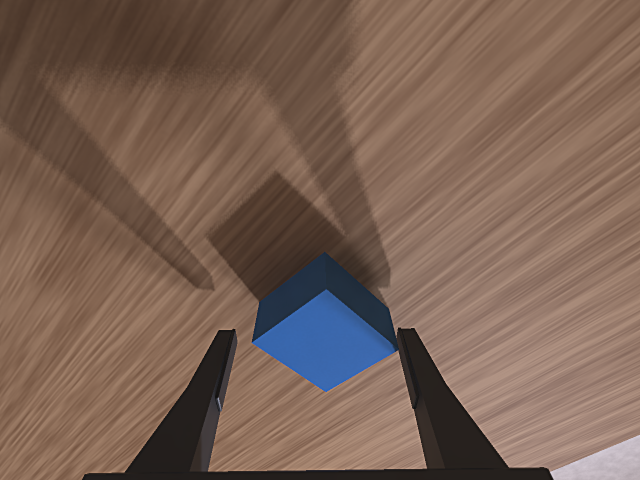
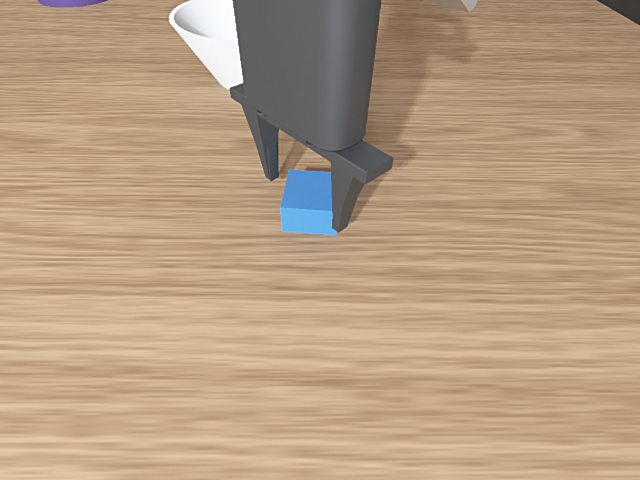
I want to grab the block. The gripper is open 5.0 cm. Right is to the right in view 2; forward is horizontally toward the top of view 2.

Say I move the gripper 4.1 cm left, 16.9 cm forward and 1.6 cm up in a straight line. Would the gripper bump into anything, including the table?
Yes.
